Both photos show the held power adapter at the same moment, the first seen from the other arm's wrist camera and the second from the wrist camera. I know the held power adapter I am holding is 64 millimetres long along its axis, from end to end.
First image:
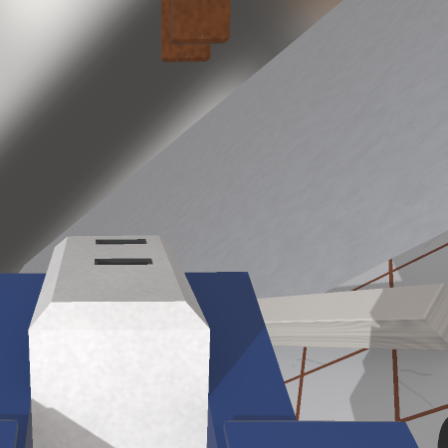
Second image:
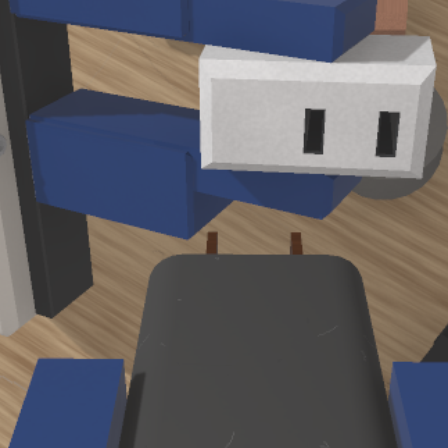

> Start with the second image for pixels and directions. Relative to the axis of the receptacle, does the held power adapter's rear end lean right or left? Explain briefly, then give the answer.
Tip at (253,248)
30 mm back along its center line: (255,364)
If it were straight, that would be at (230,364)
The difference has a component of 24.7 px right
At about 7.88 px/mm, that's 24.7 / 7.88 = 3.1 mm
Its rear end leans asin(3.1 / 30) = 6° that way, so its tip points left
So: right
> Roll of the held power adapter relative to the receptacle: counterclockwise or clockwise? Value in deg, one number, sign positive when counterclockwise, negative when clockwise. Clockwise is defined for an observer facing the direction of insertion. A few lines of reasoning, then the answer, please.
Across its tip, its midline runs from (208,248) to (299,249)
Matched to the receptacle, that would run from (208,248) to (299,249)
So it's rolled about 0°
So: 0
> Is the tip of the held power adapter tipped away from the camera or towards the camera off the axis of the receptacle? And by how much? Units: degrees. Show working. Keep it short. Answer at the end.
If it were straight, the held power adapter would be seen about 30° from end-on
It's seen about 29° from end-on
Its rear end leans 30 - 29 = 1° towards the camera, so its tip points away from the camera
So: 1° away
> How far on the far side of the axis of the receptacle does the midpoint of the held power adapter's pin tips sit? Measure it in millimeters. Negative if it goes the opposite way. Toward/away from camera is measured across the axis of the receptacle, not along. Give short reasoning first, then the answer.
The second image: tip at (253,248), receptacle at (350,133)
The first image: tip at (192,53), receptacle at (122,251)
Let g be the gap along the axis, d the offset away from the second image's camera, and s the offset to the right in the second image
s ≈ -13.5 mm
In the second image it looks 17.4 mm out along the axis: 0.37 g + 0.92 d + 0.11 s = 17.4
In the first image it looks 24.1 mm out along the axis: 0.97 g - 0.01 d + 0.24 s = 24.1
Solving: g = 28.3 mm, d = 9.2 mm
So: 9.2
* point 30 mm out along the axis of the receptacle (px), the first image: (121,48)
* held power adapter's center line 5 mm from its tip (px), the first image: (192,10)
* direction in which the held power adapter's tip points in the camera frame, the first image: [0.02, 0.99, 0.12]
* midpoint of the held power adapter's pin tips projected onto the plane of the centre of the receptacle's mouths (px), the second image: (269,172)
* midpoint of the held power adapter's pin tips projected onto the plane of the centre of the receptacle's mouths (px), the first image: (187,276)
